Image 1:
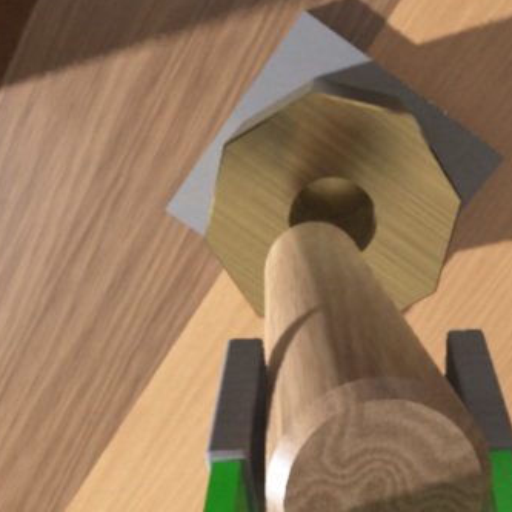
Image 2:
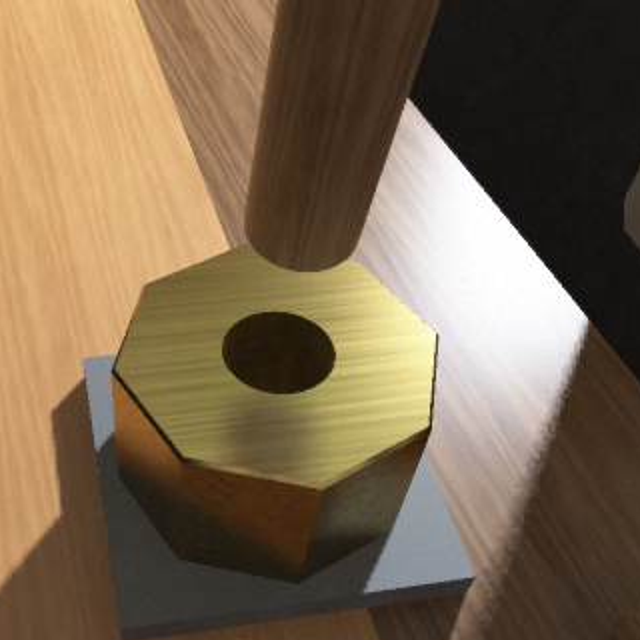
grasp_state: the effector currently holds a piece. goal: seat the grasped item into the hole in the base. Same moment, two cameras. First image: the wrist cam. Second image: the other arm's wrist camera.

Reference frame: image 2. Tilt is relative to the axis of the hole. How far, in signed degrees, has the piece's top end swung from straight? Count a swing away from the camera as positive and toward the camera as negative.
-10°
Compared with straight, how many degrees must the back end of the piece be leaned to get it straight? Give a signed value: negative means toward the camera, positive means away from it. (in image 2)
+10°
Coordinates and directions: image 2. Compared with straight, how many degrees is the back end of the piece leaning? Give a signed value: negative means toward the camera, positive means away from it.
-10°
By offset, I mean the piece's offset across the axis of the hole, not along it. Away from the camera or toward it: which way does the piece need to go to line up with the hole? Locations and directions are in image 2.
toward
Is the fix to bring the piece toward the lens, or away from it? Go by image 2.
Toward the lens, 6.3 mm.
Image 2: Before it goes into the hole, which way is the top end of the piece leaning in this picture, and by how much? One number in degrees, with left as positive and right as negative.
-3°
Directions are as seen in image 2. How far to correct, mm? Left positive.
0.9 mm
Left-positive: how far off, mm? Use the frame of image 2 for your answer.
-0.9 mm
